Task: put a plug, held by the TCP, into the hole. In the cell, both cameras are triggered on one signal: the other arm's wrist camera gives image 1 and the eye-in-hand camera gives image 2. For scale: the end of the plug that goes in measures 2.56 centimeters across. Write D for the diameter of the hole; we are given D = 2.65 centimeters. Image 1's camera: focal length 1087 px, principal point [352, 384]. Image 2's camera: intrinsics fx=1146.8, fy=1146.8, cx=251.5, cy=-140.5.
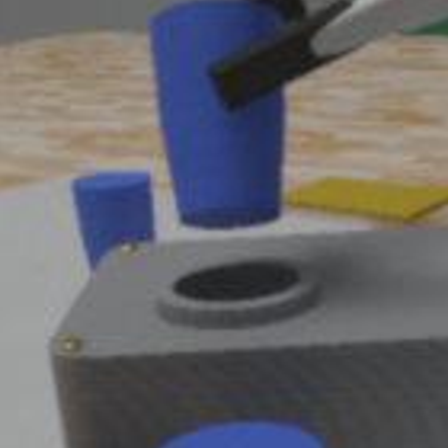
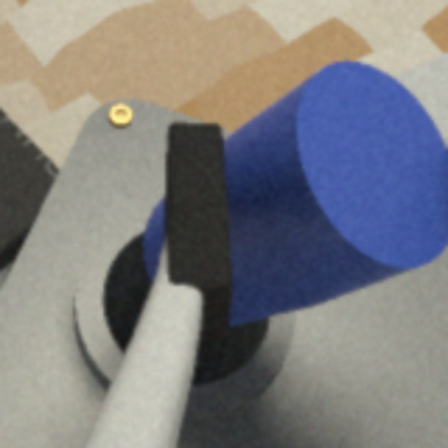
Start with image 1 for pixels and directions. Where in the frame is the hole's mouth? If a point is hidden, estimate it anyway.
[236, 281]

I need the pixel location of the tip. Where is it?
[230, 218]

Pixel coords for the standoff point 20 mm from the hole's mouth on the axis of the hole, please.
[227, 185]

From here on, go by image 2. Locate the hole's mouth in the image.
[187, 298]

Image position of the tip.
[202, 256]

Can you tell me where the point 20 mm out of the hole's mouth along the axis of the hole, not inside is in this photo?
[208, 232]

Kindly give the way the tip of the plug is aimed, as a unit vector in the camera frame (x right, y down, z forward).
[-0.60, 0.52, 0.61]

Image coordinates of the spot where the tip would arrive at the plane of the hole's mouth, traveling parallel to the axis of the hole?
[189, 299]

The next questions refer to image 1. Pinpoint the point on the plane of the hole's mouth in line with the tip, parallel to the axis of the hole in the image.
[236, 281]
